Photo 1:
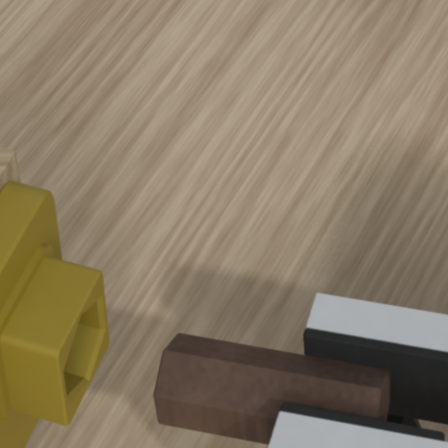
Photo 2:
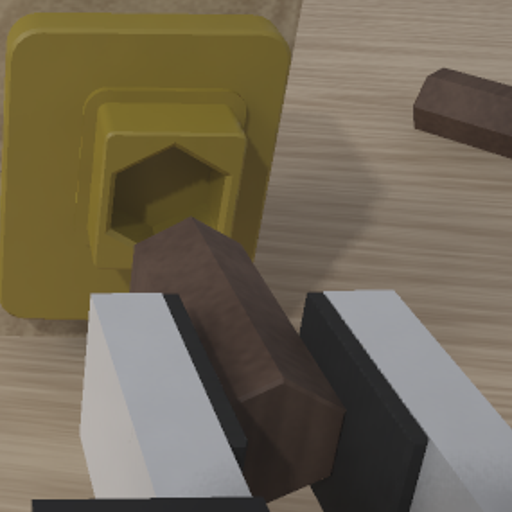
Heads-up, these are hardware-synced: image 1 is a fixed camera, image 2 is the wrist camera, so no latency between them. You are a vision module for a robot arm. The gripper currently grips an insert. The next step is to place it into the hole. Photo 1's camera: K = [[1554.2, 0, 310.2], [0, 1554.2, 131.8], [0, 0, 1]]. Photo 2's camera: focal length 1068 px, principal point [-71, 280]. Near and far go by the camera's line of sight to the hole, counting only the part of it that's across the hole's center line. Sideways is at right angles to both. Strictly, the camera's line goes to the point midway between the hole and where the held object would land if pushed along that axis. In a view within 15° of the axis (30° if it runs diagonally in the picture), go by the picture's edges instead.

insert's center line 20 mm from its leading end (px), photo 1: [274, 397]

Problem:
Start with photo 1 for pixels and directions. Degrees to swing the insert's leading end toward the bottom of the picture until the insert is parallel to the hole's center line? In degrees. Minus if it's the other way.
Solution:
-5
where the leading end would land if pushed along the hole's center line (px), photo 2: [166, 214]
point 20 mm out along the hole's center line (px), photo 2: [190, 276]
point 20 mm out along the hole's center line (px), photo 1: [188, 378]

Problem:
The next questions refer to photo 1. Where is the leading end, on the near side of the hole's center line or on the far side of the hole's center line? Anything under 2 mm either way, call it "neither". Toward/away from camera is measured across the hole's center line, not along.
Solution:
neither

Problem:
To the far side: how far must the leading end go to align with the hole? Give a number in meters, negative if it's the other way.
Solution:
-0.0014
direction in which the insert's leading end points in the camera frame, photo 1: [-0.97, -0.14, 0.20]
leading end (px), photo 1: [167, 377]

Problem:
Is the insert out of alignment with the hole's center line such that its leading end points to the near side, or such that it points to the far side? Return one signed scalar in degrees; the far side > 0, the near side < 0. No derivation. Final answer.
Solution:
2

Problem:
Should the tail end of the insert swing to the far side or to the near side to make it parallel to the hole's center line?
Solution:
far side
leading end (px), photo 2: [183, 270]
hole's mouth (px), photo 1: [85, 349]
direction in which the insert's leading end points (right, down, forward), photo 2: [-0.02, -0.47, 0.88]
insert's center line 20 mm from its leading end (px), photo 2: [222, 347]
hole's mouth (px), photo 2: [167, 205]
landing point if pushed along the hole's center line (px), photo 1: [85, 354]

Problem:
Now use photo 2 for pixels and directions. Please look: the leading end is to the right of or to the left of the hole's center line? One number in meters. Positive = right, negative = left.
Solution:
-0.0006

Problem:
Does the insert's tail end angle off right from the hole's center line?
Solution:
yes

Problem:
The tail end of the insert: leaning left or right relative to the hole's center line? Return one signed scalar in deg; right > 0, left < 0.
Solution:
5

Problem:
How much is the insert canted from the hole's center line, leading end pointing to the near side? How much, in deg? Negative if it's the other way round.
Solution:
-3
